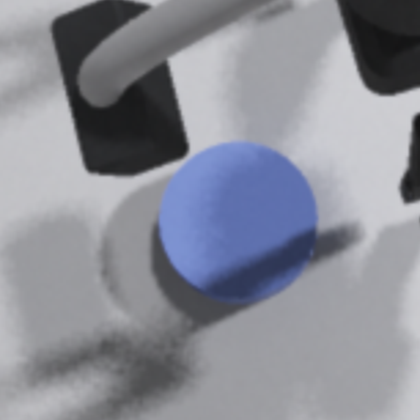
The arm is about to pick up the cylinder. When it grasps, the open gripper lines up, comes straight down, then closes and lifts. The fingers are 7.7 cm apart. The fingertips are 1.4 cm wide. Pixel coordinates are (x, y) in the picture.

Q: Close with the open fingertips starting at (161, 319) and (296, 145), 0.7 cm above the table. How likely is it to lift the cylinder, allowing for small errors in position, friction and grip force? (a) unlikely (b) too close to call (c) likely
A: c
